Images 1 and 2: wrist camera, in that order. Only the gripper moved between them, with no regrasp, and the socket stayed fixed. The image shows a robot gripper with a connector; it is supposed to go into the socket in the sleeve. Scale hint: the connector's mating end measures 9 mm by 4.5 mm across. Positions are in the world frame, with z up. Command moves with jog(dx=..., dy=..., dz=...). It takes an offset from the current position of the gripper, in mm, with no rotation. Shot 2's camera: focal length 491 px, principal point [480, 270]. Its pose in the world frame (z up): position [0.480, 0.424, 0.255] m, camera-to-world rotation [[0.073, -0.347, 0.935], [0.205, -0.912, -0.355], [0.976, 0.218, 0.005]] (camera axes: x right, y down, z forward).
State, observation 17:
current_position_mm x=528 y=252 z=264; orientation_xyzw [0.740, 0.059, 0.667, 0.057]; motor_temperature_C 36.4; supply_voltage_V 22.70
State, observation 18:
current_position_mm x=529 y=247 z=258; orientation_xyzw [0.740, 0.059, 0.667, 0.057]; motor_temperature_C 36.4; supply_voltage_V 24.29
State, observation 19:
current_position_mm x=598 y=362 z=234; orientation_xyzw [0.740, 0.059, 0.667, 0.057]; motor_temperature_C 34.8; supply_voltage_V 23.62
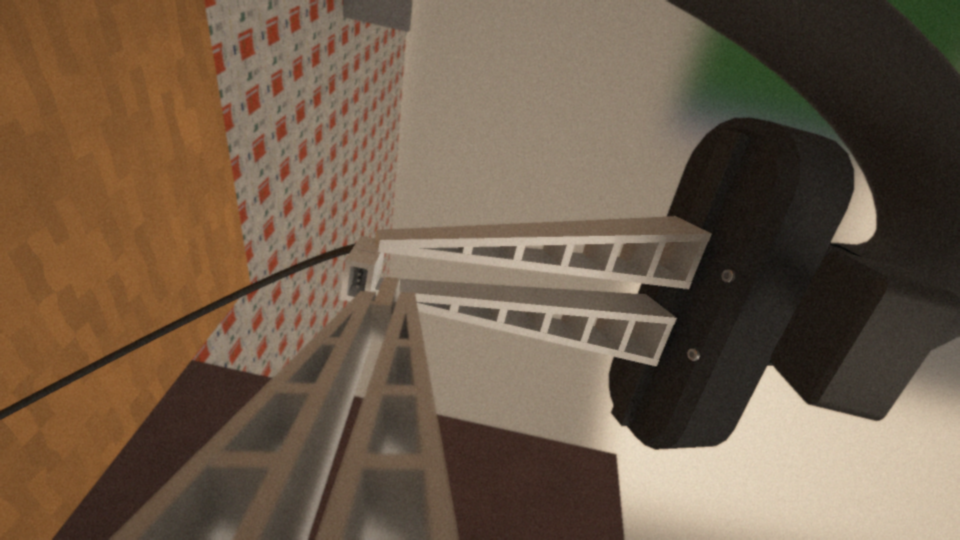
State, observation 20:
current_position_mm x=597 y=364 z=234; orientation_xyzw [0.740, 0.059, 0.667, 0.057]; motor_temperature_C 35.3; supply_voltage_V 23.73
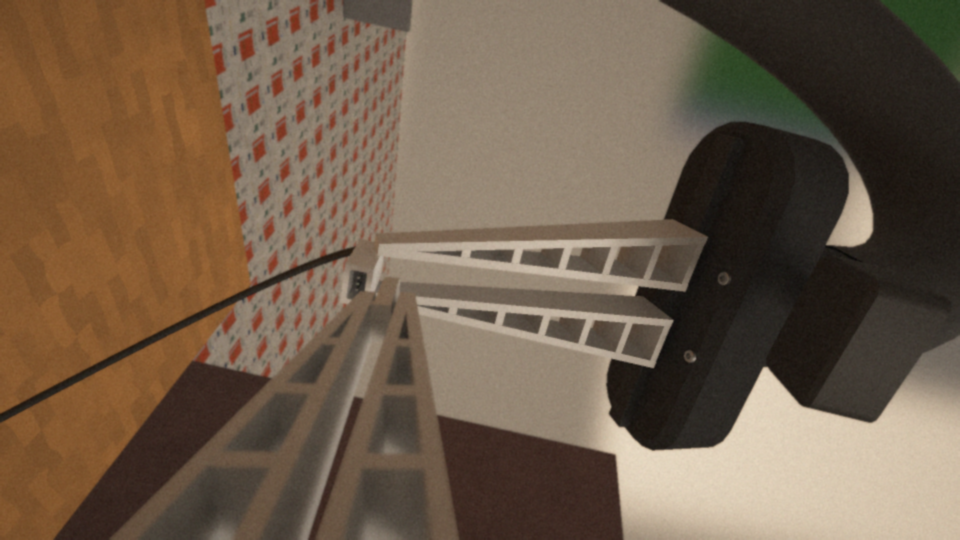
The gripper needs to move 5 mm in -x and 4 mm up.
jog(dx=-5, dy=0, dz=4)
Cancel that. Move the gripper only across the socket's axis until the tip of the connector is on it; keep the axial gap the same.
jog(dx=-1, dy=-3, dz=-11)
